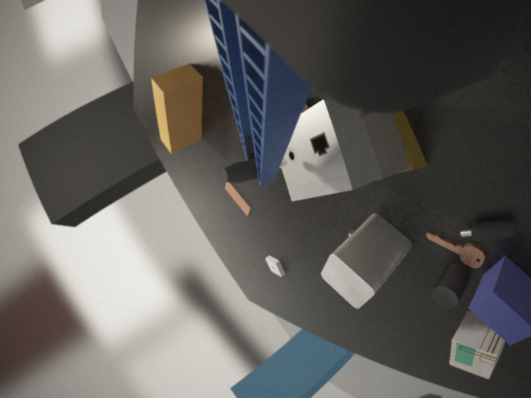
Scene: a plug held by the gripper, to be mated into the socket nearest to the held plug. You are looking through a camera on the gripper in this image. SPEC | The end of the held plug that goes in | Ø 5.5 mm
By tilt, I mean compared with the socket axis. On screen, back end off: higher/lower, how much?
Higher, 2°
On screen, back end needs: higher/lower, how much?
Lower, 2°
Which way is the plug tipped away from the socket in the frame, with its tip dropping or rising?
dropping
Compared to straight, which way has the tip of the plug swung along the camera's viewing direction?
Away from the camera
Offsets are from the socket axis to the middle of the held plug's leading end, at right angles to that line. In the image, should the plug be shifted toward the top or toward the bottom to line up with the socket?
Toward the top
